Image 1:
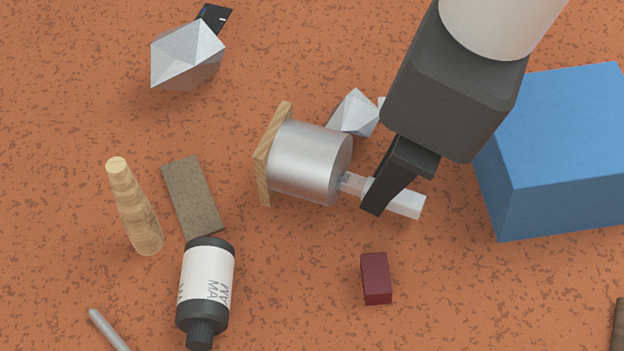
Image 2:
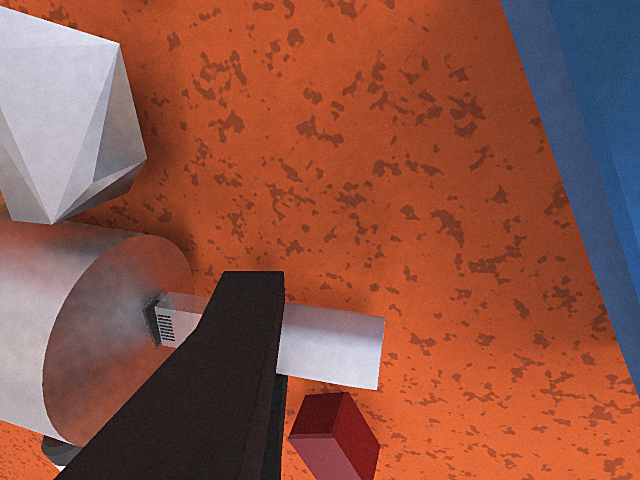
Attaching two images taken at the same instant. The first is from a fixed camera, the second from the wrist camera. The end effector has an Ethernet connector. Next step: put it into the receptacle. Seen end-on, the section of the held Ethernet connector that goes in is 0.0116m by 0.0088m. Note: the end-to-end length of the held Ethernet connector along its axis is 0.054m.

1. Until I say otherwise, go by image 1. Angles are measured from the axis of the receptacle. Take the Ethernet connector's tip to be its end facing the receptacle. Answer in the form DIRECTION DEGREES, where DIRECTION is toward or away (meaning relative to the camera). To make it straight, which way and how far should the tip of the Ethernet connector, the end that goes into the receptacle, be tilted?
away 4
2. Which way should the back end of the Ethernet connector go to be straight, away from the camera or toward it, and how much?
Toward the camera, 4 degrees.
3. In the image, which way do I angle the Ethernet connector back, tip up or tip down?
Tip down
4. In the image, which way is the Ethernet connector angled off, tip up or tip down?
Tip up
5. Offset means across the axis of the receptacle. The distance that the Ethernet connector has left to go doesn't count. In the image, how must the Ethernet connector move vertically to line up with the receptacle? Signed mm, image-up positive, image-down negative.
-1 mm
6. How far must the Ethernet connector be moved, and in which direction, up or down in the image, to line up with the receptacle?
1 mm down
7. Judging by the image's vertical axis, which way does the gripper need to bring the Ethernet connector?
Down
